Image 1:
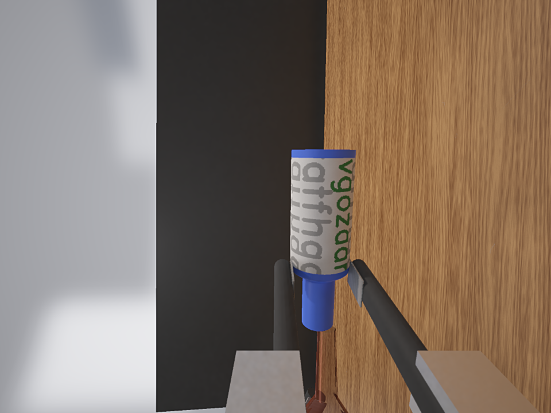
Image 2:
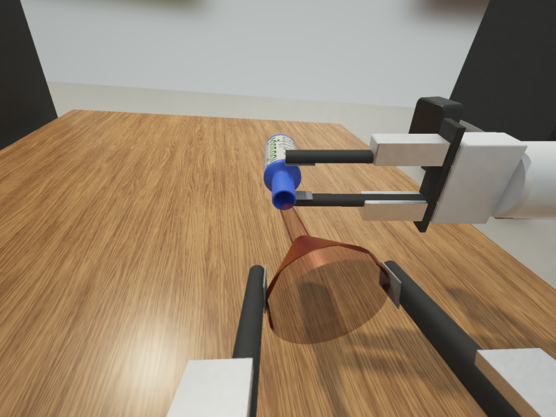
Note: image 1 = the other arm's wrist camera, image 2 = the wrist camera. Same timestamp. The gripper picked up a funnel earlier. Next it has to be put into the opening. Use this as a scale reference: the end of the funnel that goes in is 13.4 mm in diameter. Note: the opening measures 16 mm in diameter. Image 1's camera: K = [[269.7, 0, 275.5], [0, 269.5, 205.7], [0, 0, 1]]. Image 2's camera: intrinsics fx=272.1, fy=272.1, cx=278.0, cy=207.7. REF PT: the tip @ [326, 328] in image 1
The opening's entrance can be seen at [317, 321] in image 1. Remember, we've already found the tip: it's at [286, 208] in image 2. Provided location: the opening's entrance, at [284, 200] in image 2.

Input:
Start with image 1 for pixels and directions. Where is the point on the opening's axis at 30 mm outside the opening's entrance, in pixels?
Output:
[315, 364]

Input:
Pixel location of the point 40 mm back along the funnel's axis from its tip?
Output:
[326, 396]

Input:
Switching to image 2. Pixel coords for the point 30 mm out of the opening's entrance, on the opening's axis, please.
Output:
[285, 224]

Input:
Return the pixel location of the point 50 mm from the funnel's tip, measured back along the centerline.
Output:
[307, 253]

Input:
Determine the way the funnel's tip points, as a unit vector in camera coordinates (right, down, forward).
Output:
[-0.23, -0.55, 0.80]

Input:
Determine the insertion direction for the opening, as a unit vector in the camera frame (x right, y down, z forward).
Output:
[-0.02, -0.57, 0.82]

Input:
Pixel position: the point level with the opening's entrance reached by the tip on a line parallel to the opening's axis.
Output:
[286, 206]

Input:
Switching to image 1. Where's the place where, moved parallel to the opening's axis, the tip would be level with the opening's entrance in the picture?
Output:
[326, 323]

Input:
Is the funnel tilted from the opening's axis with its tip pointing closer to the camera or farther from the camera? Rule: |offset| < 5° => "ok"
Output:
Farther

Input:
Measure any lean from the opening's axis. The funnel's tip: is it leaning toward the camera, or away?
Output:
away

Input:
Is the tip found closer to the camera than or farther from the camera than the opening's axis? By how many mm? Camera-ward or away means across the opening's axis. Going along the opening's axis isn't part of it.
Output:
Closer, 0.8 mm

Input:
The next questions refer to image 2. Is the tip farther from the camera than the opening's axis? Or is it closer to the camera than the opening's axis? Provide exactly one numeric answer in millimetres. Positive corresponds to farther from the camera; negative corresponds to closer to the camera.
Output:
+5.5

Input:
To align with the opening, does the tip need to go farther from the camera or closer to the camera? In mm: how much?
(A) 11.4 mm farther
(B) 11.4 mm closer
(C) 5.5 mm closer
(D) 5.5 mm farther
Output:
C
